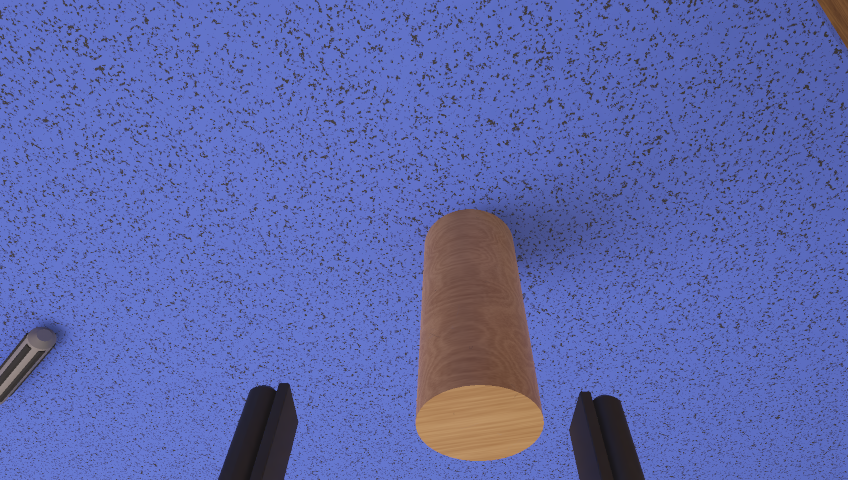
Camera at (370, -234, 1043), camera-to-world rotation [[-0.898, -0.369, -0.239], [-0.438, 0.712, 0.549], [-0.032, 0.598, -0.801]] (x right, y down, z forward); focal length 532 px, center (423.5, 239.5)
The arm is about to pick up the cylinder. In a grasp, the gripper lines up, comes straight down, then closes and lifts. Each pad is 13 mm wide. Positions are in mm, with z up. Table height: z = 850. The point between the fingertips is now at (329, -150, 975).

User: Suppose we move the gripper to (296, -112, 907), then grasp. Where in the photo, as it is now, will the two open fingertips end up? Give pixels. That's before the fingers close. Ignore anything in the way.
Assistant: (392, 328) and (551, 332)

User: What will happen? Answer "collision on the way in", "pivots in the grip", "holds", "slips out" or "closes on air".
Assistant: holds

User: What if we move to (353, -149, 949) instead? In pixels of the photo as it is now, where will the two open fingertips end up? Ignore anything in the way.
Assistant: (222, 283) and (464, 288)

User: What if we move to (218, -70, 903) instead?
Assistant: (514, 436) and (644, 440)
